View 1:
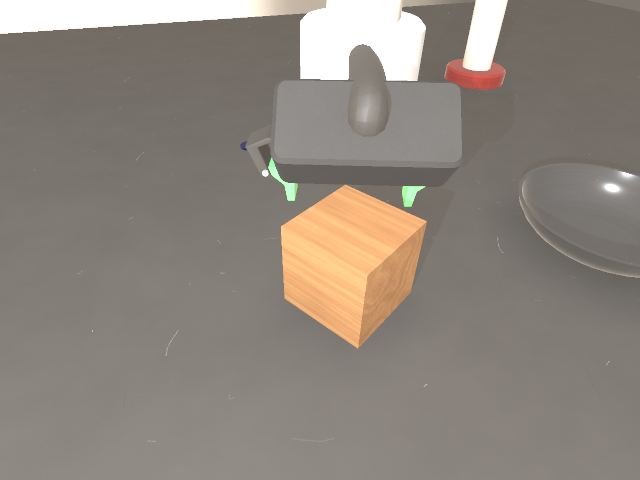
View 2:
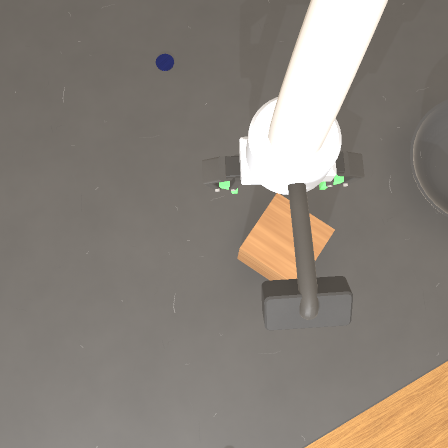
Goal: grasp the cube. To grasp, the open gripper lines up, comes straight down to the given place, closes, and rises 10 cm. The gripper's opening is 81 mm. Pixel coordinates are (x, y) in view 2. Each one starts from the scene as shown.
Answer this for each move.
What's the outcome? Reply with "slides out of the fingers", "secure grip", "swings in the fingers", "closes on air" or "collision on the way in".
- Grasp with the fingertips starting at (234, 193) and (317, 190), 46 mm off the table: slides out of the fingers
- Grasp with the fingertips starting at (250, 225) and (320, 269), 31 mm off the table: secure grip
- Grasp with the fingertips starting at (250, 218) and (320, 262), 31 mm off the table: secure grip
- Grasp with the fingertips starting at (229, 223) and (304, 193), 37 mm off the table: slides out of the fingers
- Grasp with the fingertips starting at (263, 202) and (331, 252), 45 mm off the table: secure grip
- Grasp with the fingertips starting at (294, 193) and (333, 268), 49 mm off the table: slides out of the fingers
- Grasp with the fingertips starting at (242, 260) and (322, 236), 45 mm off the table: collision on the way in
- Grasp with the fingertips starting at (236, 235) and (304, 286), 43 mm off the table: secure grip
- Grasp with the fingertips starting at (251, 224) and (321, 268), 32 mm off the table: secure grip
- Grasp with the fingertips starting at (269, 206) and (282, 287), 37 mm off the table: collision on the way in
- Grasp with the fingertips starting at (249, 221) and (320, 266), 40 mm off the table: secure grip
